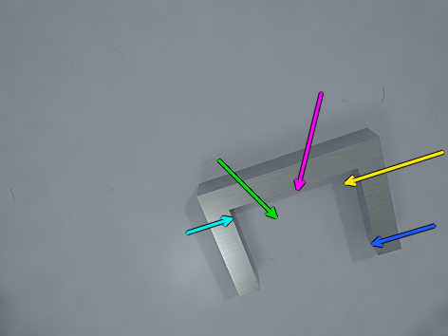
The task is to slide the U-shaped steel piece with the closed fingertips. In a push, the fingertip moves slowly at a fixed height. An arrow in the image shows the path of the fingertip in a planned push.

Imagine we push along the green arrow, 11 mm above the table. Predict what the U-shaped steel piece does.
It slides, and turns counterclockwise by about 25° (seen from above).
